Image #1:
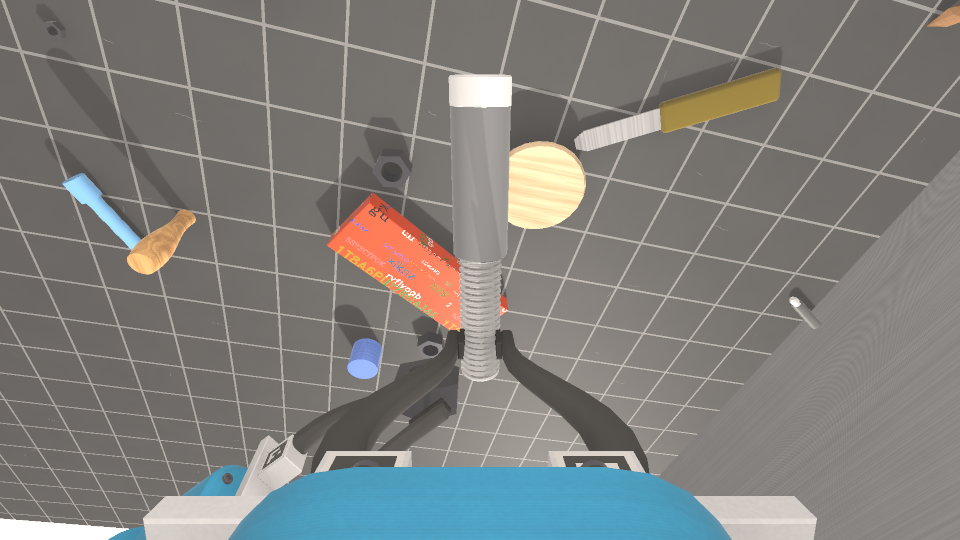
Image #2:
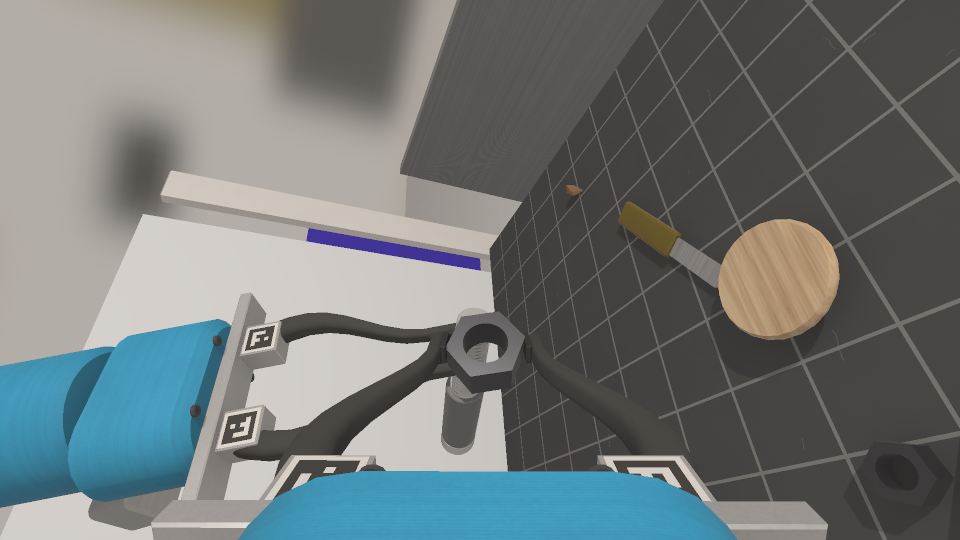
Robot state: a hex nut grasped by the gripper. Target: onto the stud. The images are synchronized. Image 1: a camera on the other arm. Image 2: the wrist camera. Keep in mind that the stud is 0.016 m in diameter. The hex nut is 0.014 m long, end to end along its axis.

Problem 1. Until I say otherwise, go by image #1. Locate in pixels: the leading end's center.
(427, 373)

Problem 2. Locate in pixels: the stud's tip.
(480, 370)

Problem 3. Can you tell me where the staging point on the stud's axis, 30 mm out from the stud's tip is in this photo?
(480, 427)

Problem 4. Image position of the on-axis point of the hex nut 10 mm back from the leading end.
(427, 394)

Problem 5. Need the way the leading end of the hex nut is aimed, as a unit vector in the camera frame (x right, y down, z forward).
[0.06, -0.96, -0.26]

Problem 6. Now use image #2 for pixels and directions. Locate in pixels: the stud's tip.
(474, 320)

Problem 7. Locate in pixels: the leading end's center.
(486, 360)

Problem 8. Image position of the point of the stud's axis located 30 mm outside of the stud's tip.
(482, 270)

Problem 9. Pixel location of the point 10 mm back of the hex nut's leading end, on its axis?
(485, 347)

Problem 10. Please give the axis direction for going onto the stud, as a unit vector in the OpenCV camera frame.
[-0.10, 0.71, 0.70]

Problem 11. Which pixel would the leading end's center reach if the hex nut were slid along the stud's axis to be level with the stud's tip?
(485, 364)

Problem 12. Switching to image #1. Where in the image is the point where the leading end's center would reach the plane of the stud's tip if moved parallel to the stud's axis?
(427, 369)

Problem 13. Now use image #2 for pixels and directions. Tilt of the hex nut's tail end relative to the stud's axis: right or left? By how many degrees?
7 degrees left

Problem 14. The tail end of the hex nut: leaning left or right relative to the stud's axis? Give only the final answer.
left

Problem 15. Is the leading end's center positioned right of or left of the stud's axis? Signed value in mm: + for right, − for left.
7.2

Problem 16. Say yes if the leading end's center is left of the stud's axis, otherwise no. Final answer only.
no

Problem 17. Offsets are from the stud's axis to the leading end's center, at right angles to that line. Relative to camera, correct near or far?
Far

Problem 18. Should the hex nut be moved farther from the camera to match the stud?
Yes

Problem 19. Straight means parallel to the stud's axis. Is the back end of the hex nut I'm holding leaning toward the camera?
Yes.

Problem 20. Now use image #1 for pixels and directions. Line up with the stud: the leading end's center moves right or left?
right

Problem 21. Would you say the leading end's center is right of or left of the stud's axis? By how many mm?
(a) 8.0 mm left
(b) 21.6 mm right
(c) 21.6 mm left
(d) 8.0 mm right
c
